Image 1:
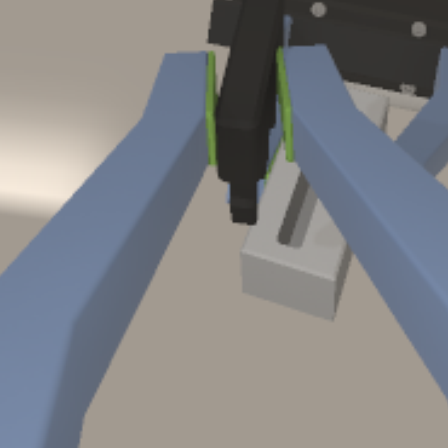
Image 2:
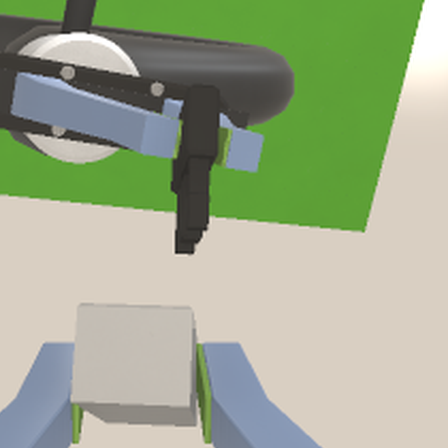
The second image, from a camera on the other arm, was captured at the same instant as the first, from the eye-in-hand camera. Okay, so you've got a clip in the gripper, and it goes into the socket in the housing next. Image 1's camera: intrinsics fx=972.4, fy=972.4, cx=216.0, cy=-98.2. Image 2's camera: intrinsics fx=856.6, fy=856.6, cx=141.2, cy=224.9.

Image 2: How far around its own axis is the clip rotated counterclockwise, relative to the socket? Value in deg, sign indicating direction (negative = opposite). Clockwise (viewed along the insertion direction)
9
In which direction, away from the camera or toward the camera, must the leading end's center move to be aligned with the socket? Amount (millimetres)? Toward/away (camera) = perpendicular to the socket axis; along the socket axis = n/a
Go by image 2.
toward, 14.2 mm
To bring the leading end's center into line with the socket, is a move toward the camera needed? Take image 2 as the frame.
yes
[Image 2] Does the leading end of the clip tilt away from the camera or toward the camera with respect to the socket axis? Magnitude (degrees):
away, 1°
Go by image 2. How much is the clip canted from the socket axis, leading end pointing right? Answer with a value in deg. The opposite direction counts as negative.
0
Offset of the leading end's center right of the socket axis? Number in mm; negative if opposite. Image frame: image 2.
7.5
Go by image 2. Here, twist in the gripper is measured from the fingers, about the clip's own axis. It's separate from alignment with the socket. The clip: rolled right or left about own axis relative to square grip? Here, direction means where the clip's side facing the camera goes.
left
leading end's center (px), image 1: (255, 167)
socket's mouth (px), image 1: (307, 188)
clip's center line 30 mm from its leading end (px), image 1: (251, 63)
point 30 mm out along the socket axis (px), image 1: (308, 102)
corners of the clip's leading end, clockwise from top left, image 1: (254, 114), (276, 117), (256, 226), (231, 222)
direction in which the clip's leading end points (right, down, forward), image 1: [0.05, 0.78, 0.62]
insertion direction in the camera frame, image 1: [0.05, 0.77, 0.64]
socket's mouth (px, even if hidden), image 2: (153, 334)
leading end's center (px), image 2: (190, 241)
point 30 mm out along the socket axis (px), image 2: (159, 200)
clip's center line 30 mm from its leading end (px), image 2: (194, 123)
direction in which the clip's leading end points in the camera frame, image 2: [-0.05, 0.96, -0.27]
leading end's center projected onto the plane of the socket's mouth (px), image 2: (186, 346)
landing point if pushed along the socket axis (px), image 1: (258, 236)
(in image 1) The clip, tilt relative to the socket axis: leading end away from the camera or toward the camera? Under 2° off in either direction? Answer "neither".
neither
